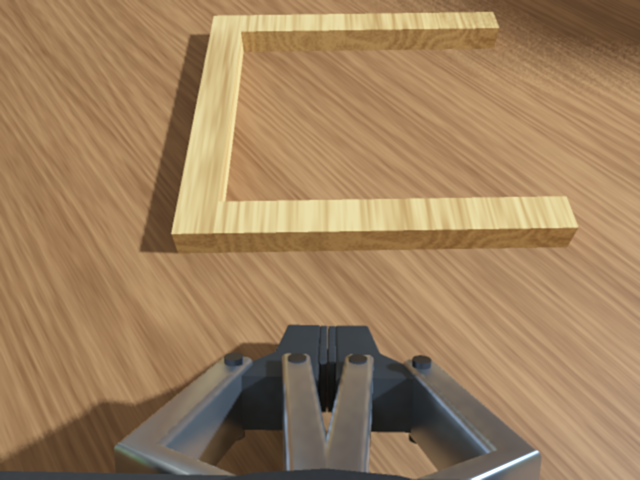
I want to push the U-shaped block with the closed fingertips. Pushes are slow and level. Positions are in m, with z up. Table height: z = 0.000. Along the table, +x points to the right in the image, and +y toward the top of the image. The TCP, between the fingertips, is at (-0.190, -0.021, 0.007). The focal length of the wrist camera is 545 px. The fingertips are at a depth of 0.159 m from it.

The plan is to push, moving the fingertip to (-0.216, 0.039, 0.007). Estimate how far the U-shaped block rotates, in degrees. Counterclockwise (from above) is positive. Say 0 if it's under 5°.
-7

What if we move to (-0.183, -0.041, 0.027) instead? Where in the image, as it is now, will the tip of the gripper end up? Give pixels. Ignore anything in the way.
(361, 384)

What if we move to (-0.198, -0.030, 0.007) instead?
(299, 377)
